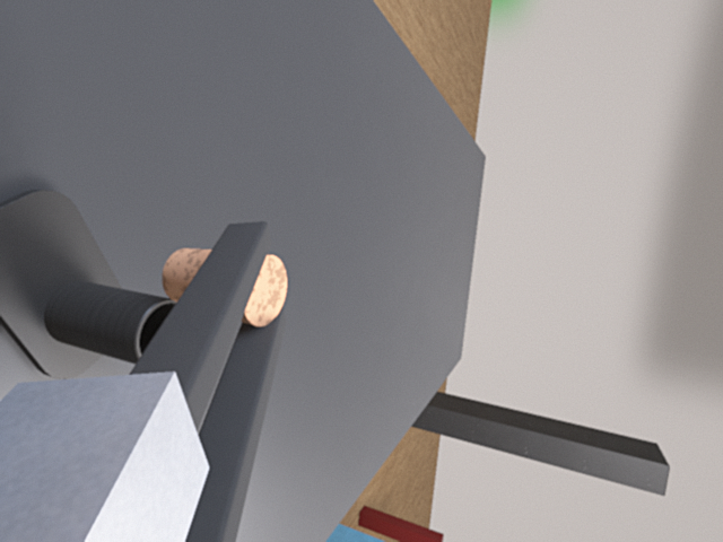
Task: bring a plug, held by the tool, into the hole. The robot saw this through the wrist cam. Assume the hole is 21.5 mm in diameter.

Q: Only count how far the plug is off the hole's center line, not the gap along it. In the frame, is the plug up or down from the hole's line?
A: It's up from the line in the frame.
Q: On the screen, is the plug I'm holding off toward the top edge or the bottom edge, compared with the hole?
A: top
